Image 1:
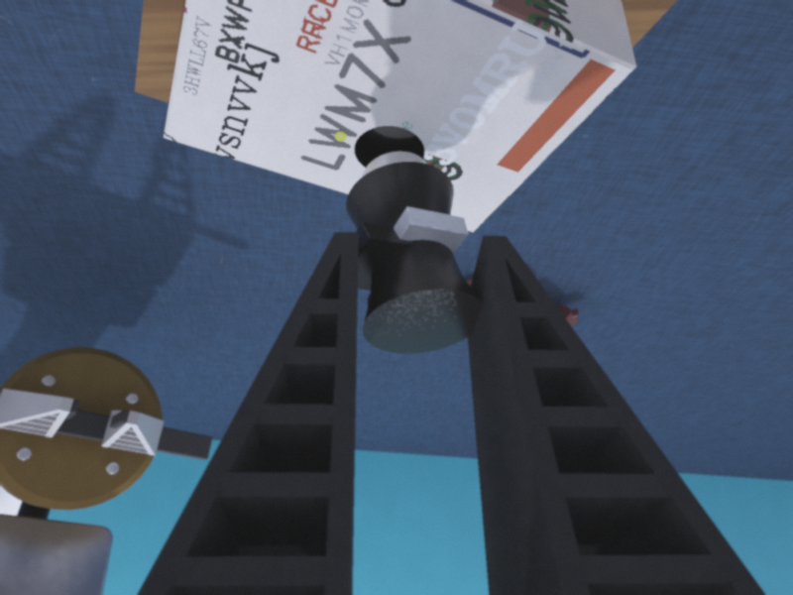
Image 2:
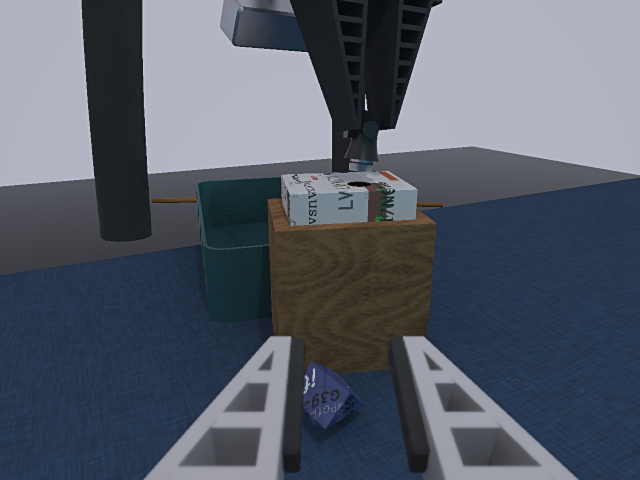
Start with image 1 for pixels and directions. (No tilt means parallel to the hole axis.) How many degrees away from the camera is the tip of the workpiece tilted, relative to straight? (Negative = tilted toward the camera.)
3.5°
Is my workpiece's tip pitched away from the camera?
Yes.
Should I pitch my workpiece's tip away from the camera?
No.
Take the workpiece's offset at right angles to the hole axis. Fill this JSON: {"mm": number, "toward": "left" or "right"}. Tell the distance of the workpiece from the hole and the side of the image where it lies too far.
{"mm": 1, "toward": "right"}
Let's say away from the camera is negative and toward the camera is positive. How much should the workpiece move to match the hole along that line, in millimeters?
-1 mm
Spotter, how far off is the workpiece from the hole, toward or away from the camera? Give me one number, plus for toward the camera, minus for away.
+1 mm
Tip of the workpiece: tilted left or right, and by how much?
Left by 10.0°
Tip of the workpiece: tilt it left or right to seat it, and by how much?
Right by 10.0°
